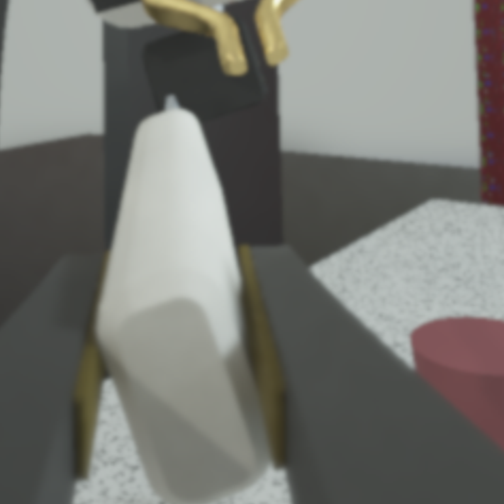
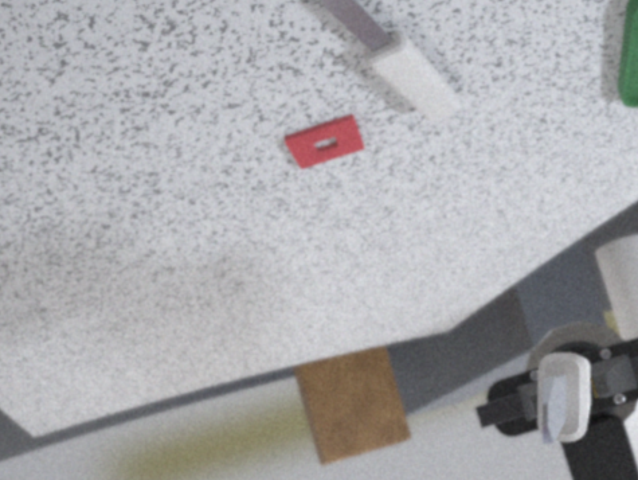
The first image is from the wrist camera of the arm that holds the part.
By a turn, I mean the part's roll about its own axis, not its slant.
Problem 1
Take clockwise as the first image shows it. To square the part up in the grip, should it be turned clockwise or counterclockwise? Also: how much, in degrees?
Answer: clockwise, 17.7 degrees
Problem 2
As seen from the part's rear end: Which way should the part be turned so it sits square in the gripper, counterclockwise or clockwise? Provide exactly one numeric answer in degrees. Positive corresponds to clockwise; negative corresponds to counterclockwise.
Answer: 17.7
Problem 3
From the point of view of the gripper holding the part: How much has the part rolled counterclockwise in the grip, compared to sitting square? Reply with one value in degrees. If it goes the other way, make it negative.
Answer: 17.7
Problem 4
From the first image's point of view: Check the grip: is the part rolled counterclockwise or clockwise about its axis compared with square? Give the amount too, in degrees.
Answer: counterclockwise, 17.7 degrees
